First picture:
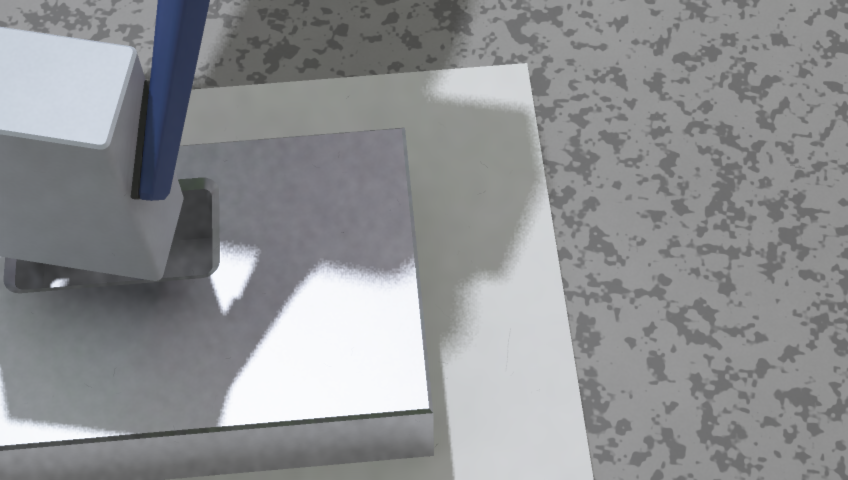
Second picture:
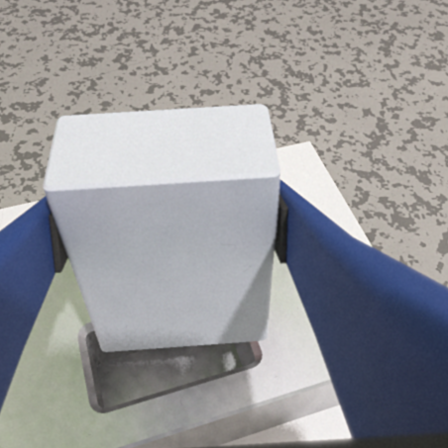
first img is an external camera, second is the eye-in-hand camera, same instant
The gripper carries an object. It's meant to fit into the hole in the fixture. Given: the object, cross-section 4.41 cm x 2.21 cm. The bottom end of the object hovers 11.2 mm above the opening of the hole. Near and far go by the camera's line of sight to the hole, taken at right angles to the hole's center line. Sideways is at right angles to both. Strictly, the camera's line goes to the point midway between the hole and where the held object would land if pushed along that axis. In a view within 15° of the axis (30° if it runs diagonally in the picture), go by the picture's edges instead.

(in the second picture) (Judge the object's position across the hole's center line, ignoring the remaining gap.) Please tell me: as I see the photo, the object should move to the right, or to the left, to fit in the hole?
To the left
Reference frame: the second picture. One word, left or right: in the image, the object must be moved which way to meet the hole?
left
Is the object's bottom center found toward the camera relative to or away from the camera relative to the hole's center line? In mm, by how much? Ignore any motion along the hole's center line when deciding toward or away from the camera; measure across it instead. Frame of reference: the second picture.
Away, 4.3 mm
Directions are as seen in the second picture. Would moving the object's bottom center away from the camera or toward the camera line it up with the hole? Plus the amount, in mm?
Toward, 4.3 mm
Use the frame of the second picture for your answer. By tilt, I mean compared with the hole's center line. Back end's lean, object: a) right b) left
b
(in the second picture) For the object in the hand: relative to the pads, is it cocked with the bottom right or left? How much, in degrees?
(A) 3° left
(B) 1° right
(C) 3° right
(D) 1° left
C
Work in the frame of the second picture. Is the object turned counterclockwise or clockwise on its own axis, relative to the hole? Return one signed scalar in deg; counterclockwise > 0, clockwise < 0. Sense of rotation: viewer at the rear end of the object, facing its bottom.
-14
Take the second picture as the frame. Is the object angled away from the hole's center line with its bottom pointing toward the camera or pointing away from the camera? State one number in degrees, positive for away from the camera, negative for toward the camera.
-5
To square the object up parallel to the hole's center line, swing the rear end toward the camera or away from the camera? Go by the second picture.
Toward
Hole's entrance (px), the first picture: [113, 234]
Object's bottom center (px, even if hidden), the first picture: [77, 223]
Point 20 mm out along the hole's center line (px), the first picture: [93, 187]
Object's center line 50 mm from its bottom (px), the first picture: [20, 109]
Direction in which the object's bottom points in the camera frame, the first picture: [-0.02, 0.42, 0.91]
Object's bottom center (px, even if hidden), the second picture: [183, 311]
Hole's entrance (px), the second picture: [169, 344]
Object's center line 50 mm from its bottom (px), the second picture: [167, 183]
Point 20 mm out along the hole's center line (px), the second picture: [166, 312]
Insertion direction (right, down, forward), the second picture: [-0.03, 0.62, 0.78]
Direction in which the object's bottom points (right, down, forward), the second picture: [0.02, 0.69, 0.73]
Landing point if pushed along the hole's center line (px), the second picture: [184, 329]
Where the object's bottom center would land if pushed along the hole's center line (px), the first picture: [89, 248]
